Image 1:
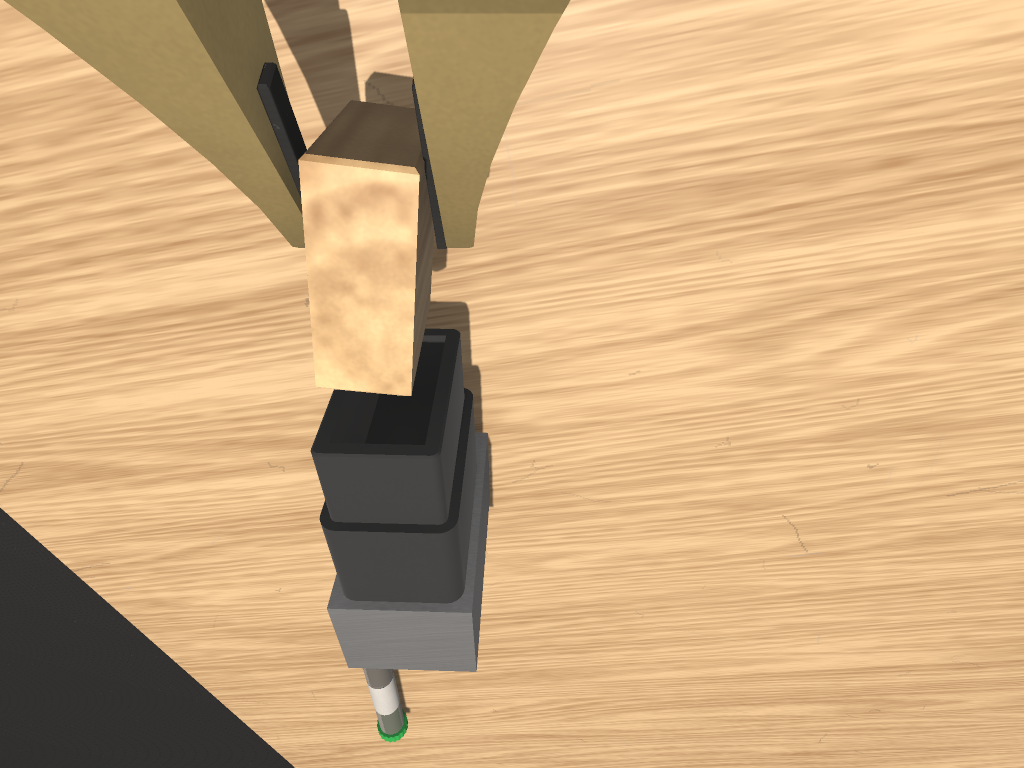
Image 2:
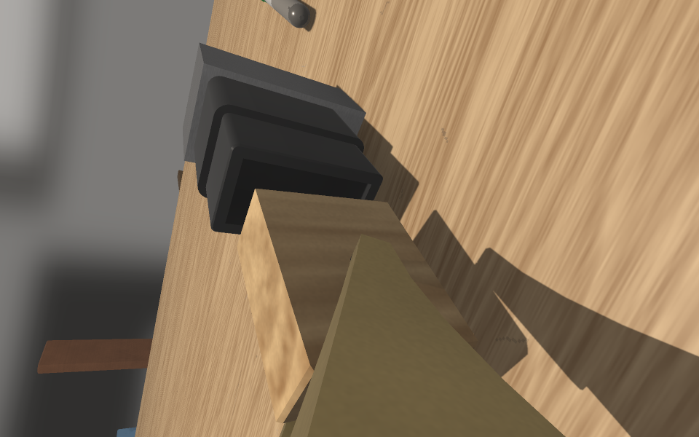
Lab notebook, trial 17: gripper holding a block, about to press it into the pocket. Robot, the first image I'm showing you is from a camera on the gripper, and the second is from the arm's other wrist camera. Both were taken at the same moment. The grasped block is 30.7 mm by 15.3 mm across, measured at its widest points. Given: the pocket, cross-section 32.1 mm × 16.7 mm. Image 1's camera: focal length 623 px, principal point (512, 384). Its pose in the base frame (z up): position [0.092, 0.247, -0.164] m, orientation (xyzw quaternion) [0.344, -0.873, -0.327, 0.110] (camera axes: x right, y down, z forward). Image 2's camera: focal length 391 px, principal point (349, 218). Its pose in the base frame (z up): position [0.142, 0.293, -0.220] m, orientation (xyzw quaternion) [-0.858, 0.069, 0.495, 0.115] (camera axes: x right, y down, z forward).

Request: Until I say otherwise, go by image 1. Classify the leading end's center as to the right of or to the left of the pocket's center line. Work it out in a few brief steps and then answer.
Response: Leading end at (379, 343), pocket at (393, 383)
Gap along the axis ≈ 9.7 mm
Pushed straight in, it lands at (386, 383)
Its miss has a component of 6.8 px to the left
Scale that way ≈ 5.29 px/mm
Offset = 6.8 / 5.29 = 1.3 mm
Answer: Left

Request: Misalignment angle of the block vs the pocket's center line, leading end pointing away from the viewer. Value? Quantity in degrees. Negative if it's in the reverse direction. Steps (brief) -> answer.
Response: If it were straight, the block would be seen about 54° from end-on
It's seen about 56° from end-on
Its tail end leans 56 - 54 = 2° away from the viewer, so its leading end points toward the viewer
Answer: -2

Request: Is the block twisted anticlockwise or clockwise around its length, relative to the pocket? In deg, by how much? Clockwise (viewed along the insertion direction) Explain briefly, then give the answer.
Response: Across its leading end, its midline runs from (340, 339) to (417, 347)
Matched to the pocket, that would run from (341, 338) to (417, 347)
So it's rolled about 2° anticlockwise
Answer: 2° anticlockwise

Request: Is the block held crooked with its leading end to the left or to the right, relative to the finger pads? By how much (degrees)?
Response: 7° left

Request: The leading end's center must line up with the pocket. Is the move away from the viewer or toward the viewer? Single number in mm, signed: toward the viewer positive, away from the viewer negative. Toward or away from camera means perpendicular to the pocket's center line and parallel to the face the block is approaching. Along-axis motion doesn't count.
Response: 0.4

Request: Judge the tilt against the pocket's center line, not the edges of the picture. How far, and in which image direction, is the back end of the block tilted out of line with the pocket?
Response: 8° to the right

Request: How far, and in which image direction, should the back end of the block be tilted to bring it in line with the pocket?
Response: 8° to the left

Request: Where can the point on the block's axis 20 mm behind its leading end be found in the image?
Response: (379, 241)

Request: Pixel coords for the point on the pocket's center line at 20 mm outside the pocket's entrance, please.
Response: (379, 295)

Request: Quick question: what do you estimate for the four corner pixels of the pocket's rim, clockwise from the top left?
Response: (367, 334), (446, 335), (425, 445), (328, 442)

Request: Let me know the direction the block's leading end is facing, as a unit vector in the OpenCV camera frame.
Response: [-0.13, 0.80, 0.59]

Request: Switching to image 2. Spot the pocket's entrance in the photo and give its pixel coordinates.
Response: (301, 203)

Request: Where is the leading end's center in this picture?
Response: (314, 221)

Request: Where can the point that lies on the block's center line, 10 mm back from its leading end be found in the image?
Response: (328, 254)

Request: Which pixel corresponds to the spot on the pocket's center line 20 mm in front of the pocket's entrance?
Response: (326, 255)

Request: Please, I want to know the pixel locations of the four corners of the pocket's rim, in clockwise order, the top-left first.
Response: (243, 158), (371, 184), (347, 238), (225, 223)

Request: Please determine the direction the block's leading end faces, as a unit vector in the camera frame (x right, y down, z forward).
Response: [-0.35, -0.66, 0.66]

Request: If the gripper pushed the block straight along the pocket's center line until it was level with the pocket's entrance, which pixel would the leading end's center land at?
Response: (303, 198)
